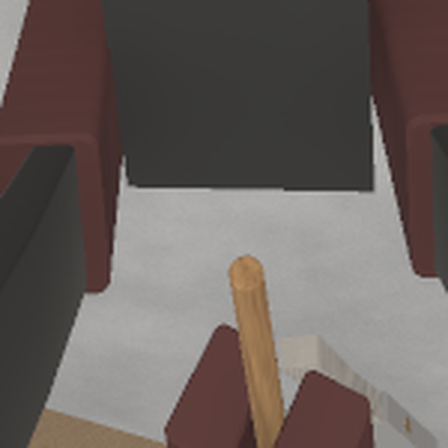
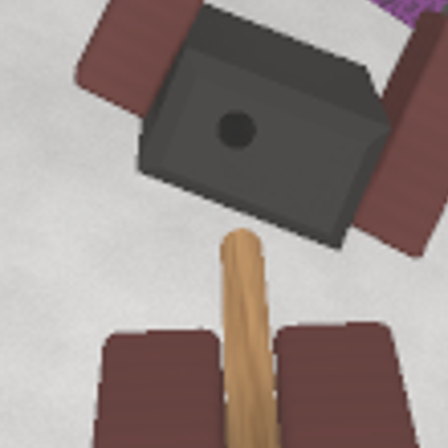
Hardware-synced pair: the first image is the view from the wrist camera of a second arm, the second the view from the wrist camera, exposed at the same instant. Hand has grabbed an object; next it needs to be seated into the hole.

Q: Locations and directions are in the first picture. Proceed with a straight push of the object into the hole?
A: No. Swing the object's tail end 2 degrees to the left and 4 degrees nearer to the camera, pivoting on its leading end. Move the object 2.1 mm to the left and 4.0 mm nearer to the camera. Then push it straight in.
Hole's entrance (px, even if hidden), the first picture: (216, 153)
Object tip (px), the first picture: (245, 270)
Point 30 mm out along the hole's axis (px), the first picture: (234, 333)
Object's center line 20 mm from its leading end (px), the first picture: (260, 365)
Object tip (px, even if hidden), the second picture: (241, 246)
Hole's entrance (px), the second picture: (236, 130)
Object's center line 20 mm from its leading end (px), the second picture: (247, 349)
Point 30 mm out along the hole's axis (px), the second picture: (245, 223)
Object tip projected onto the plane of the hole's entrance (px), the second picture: (234, 166)
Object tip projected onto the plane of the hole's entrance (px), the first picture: (231, 123)
